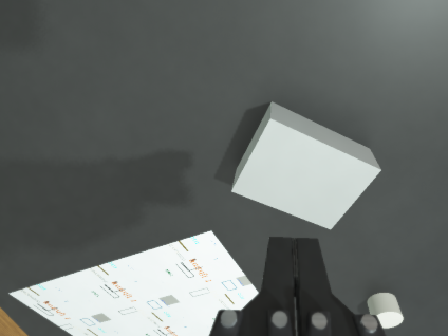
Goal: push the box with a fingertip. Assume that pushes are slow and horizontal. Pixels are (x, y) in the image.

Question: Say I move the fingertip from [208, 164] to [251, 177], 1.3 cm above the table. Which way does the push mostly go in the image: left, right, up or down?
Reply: right

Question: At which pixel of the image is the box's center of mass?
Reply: [302, 169]

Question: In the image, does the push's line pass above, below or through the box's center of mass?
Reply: Below it

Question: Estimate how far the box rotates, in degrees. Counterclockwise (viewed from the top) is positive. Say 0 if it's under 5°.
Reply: 13
